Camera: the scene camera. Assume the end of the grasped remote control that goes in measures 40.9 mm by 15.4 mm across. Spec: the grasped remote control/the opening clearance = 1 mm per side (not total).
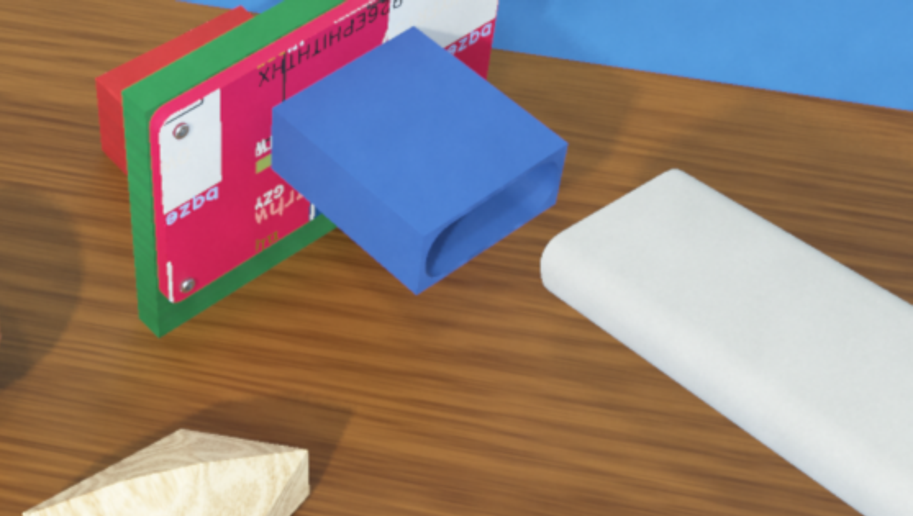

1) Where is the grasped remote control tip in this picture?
(614, 229)
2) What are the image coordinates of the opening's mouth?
(492, 219)
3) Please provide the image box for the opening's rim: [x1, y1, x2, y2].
[425, 161, 557, 277]
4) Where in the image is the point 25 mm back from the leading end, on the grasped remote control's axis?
(693, 280)
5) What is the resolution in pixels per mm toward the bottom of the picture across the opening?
4.3
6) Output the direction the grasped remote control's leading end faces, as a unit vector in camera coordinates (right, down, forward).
[-0.49, -0.49, 0.72]
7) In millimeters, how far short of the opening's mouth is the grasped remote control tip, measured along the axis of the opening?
30.9 mm
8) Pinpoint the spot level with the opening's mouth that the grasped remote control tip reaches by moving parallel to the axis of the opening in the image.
(514, 151)
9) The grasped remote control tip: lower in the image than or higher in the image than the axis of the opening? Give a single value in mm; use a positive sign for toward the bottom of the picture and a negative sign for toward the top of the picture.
-15.2
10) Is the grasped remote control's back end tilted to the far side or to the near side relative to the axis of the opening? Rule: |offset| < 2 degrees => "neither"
Near side
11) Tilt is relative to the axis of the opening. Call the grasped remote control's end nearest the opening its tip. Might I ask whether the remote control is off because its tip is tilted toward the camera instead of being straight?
No
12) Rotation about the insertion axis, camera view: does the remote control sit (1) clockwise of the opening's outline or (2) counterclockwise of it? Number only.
2
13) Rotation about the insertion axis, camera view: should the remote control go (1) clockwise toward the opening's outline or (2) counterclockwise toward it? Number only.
1
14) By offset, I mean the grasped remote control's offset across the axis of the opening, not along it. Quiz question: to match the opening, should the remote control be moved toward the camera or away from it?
Away from it
